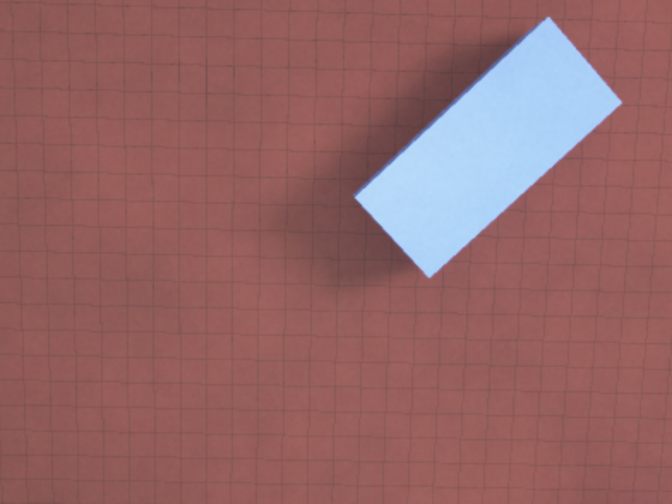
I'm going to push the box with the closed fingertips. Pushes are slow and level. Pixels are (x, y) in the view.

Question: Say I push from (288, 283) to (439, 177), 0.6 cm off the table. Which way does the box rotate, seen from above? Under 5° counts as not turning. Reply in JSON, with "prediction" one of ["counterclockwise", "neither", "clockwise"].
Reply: {"prediction": "neither"}

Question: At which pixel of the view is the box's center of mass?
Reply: (480, 151)
